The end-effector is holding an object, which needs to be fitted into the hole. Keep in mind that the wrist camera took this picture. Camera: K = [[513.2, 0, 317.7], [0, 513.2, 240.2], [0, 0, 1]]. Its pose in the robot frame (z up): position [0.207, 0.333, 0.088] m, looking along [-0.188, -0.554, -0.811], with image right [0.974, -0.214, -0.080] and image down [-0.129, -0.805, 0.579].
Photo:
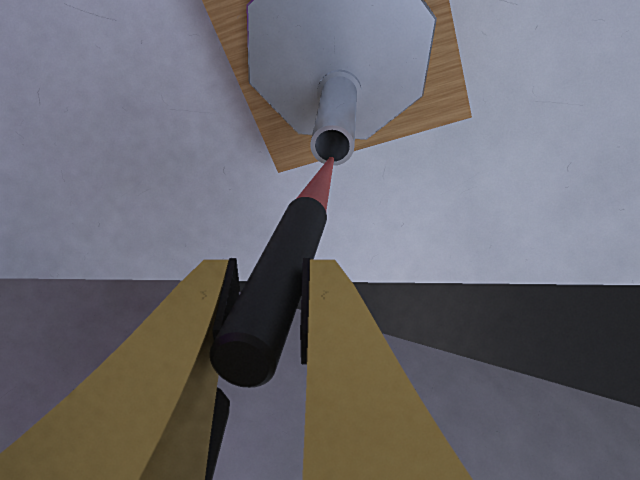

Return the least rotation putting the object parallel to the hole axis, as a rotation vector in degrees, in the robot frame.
[10, 2, 0]
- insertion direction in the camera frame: [0.08, -0.58, 0.81]
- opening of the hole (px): [332, 146]

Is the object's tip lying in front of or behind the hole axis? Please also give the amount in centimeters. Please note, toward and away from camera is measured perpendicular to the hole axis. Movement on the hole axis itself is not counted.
behind, 0.52 cm

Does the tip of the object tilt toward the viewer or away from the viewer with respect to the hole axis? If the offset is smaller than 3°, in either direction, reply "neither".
away

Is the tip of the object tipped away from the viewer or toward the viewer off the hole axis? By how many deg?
away, 9.3°
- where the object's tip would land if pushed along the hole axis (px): [331, 159]

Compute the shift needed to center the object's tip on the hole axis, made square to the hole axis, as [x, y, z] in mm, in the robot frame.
[1.4, 5.0, 0.0]

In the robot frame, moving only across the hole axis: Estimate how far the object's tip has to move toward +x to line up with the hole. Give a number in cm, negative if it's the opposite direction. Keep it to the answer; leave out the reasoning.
0.14

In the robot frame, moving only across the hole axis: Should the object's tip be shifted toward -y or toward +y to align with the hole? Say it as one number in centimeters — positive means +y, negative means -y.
0.50
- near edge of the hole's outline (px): [334, 129]

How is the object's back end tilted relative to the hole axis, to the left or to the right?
left
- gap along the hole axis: 0.03 cm
